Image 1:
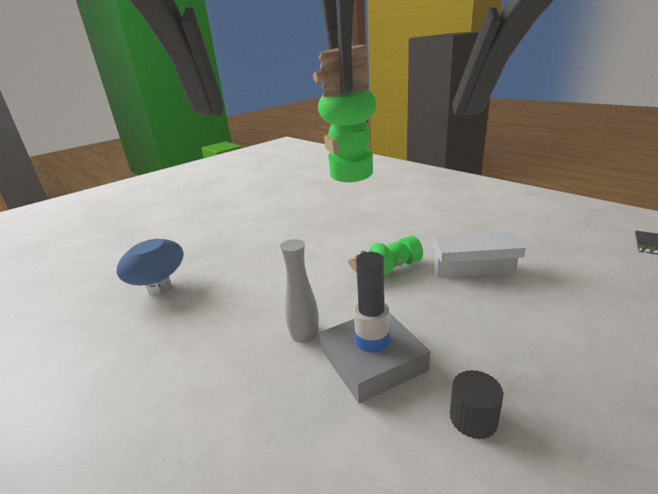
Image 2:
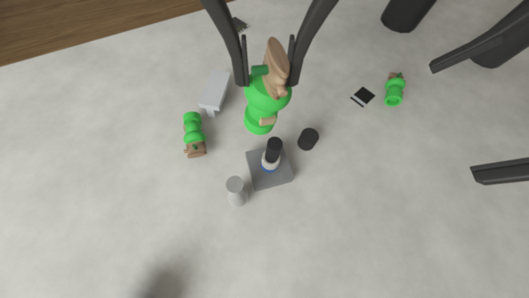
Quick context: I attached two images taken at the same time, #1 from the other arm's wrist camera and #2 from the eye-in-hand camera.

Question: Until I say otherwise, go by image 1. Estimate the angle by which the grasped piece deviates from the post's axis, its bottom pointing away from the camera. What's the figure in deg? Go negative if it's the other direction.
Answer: 6
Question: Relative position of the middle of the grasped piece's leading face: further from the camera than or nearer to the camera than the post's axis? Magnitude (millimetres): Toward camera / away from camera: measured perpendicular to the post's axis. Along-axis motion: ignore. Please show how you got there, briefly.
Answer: Image 1: bottom at (351, 173), post at (369, 258)
Image 2: bottom at (259, 121), post at (275, 143)
Let g be the gap along the axis, d the offset away from image 1's camera, and s the offset to the right in image 1
s ≈ -8.2 mm
In image 1 it looks 47.1 mm out along the axis: 0.86 g + 0.51 d + 0.01 s = 47.1
In image 2 it looks -16.3 mm across the axis (right is positive): -1.0 d - 0.03 s = -16.3
Solving: g = 45.1 mm, d = 16.5 mm
Final answer: further, 16.5 mm
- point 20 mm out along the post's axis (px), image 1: (368, 226)
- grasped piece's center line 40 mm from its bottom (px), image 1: (346, 98)
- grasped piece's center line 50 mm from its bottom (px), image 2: (273, 73)
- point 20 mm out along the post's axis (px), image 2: (277, 133)
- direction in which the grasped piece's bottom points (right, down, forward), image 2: [-0.17, 0.39, 0.91]
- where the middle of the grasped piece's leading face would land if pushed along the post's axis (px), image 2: (256, 146)
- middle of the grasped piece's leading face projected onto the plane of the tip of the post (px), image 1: (355, 245)
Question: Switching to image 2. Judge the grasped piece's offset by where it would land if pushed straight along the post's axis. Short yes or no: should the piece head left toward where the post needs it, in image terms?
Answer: No
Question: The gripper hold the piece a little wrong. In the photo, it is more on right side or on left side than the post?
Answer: Left side
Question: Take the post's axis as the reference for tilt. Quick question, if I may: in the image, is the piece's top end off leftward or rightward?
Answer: It is off 6° rightward.
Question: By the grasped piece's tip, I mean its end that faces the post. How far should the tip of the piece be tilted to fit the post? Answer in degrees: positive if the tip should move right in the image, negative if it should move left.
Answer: +6°
